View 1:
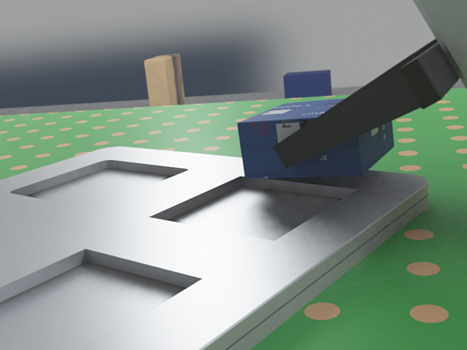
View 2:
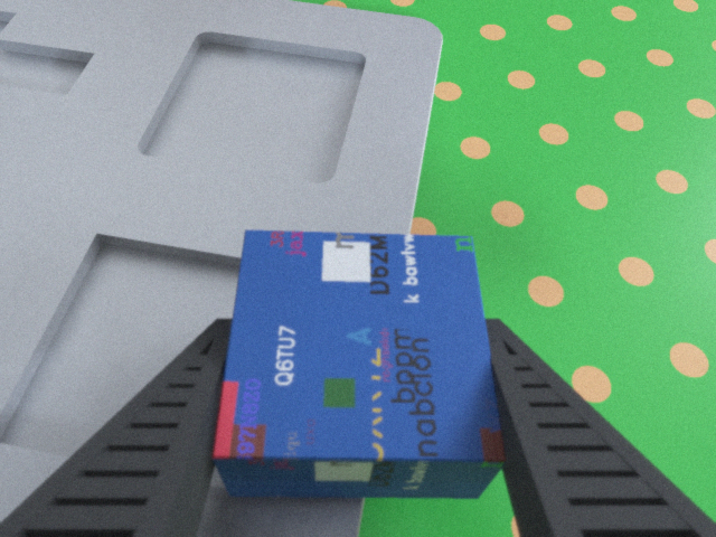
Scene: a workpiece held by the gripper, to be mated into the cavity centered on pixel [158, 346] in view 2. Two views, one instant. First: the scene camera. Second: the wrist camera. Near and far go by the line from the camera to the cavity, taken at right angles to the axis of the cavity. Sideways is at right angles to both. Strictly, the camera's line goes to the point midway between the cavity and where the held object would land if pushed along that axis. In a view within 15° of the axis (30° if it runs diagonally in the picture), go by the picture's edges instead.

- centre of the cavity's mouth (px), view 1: (254, 203)
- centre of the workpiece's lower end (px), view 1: (322, 162)
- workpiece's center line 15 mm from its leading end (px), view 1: (317, 125)
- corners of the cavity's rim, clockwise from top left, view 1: (147, 217), (240, 175), (357, 189), (274, 241)
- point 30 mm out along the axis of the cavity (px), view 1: (246, 118)
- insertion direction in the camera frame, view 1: [0.10, 0.96, 0.27]
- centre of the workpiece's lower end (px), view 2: (354, 383)
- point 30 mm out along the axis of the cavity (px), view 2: (114, 273)
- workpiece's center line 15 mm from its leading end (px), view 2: (358, 349)
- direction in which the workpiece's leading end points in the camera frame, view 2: [-0.05, 0.59, 0.81]
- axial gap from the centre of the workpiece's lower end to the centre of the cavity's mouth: 3.1 mm
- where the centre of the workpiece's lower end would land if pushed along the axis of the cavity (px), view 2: (354, 389)
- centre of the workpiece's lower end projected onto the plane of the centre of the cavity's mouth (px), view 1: (322, 169)
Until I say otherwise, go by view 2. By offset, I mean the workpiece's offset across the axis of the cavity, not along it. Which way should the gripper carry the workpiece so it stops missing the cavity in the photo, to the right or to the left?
It should carry it to the left.
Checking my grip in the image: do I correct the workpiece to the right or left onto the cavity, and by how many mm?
Left, 36.9 mm
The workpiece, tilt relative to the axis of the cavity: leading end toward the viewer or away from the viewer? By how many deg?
2.8° toward
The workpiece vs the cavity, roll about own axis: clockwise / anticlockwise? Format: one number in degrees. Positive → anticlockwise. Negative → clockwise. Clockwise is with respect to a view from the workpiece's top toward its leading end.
+10.6
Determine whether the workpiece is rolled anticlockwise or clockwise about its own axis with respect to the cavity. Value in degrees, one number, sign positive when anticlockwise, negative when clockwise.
+10.6
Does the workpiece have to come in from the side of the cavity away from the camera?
No
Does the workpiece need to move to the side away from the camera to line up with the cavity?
Yes
